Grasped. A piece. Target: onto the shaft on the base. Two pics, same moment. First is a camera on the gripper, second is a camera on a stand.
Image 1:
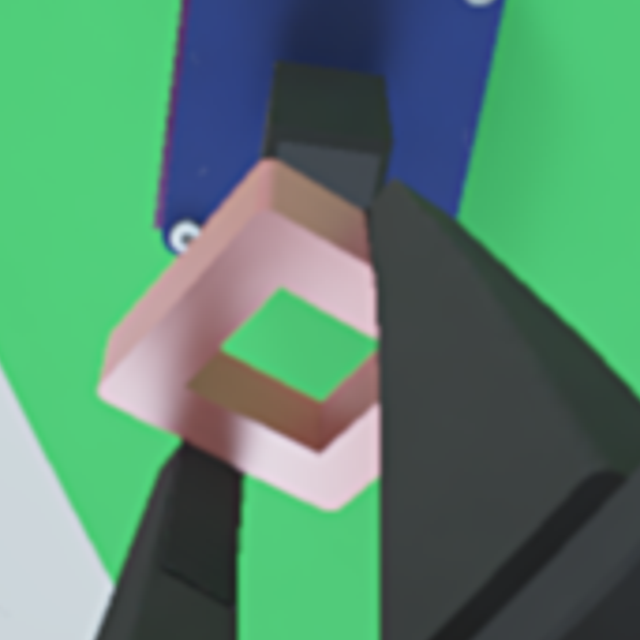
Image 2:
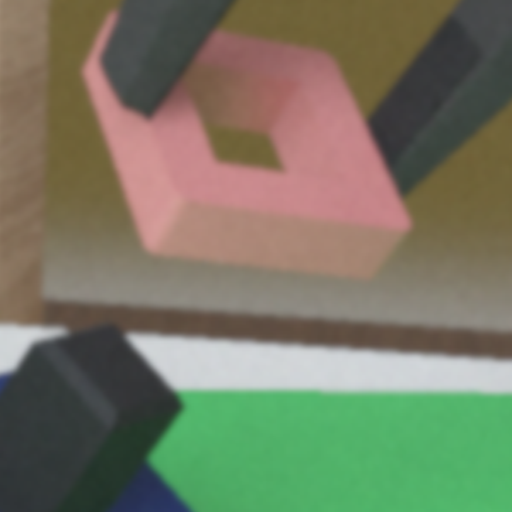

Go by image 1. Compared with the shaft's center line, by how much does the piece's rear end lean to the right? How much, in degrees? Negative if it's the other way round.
-0.9

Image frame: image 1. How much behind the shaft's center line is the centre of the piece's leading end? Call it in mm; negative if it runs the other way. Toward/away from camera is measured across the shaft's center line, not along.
-0.2

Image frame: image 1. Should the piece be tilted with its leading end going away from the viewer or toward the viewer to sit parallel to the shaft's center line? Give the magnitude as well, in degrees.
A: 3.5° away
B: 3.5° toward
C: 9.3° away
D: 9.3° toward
C

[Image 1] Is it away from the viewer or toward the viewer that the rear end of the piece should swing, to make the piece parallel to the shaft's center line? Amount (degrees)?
Toward, 9.3°

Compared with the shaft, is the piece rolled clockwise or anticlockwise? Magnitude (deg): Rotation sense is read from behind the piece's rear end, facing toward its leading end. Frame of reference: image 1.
Clockwise, 27.2°

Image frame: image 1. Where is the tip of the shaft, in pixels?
(322, 194)

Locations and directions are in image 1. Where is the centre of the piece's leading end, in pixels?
(303, 321)

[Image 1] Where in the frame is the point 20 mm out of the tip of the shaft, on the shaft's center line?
(322, 253)

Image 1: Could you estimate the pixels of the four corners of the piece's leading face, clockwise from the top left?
(267, 153), (509, 297), (333, 458), (105, 339)

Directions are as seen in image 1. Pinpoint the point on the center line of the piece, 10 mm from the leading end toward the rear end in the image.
(301, 371)

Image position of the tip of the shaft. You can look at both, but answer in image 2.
(116, 366)

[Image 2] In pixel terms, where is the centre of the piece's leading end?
(229, 173)

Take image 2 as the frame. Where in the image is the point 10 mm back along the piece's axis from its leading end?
(257, 124)

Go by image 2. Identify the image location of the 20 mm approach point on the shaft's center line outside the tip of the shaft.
(176, 278)

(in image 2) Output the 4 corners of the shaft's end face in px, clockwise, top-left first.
(52, 338), (115, 323), (177, 392), (117, 411)

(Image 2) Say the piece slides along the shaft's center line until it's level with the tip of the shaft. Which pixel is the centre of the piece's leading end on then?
(105, 355)

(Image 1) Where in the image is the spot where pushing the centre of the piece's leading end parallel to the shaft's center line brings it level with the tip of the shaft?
(306, 193)
